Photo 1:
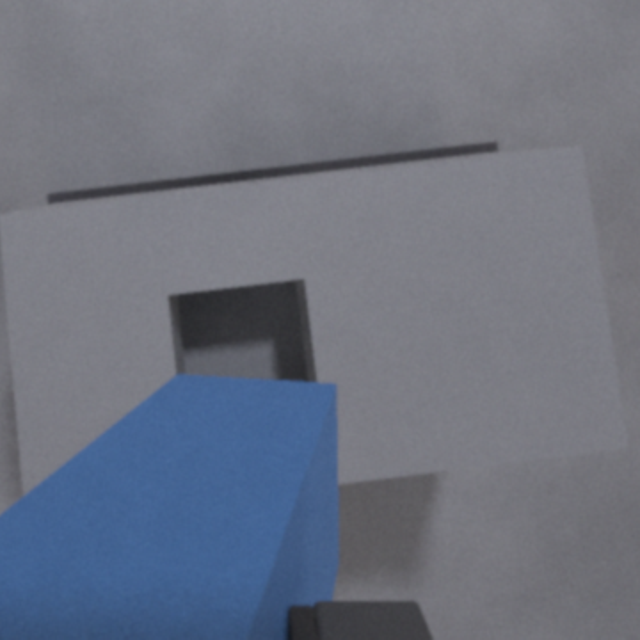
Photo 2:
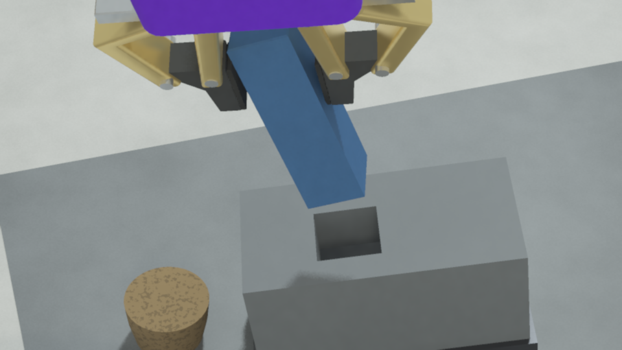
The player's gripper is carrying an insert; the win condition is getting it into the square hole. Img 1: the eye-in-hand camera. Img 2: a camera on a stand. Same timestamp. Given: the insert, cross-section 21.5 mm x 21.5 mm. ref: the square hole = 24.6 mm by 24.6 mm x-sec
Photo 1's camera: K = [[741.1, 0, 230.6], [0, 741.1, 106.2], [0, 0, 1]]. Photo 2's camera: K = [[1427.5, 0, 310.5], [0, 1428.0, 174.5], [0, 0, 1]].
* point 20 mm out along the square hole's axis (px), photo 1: (247, 390)
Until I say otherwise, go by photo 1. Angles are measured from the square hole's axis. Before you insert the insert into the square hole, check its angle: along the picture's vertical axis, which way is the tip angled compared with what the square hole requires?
Down
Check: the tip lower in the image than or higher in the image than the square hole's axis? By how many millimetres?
5.4 mm lower
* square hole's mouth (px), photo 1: (244, 357)
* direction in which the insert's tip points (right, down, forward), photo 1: [0.23, 0.11, 0.97]
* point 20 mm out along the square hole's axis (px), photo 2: (341, 197)
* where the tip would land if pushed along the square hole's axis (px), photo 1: (248, 388)
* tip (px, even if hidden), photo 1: (256, 462)
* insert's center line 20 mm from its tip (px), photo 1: (219, 528)
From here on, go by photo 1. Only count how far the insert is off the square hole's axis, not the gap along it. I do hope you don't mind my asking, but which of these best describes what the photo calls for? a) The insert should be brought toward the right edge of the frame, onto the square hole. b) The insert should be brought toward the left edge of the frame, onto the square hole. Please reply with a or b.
b
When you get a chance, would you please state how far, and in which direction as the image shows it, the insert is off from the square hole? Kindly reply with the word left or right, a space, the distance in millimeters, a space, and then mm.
right 0.7 mm
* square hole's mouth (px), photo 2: (347, 233)
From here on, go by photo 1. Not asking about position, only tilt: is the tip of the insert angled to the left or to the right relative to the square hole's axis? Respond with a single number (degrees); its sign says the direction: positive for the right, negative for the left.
13
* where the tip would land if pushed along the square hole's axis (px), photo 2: (348, 243)
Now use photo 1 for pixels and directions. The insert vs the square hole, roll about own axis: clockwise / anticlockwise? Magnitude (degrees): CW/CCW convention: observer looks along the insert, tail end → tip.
7° clockwise
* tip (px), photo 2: (338, 183)
